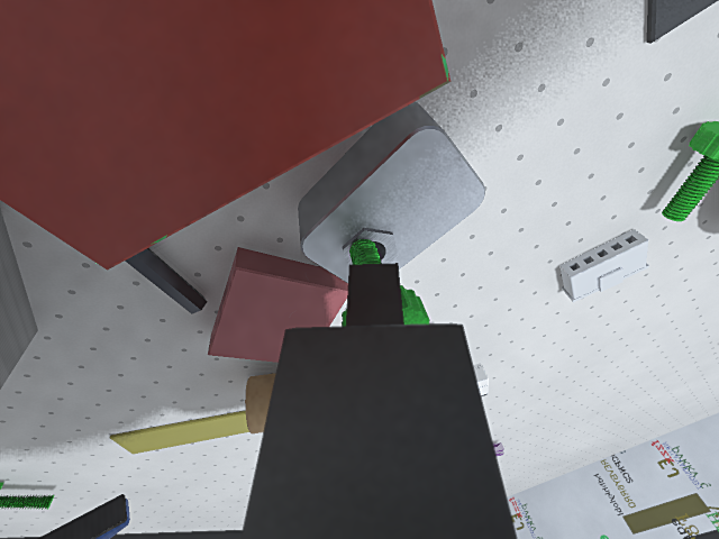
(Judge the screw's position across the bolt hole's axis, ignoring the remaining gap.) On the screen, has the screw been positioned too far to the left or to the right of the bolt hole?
It has been positioned too far to the left.

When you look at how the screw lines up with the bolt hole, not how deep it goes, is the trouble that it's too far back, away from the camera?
No
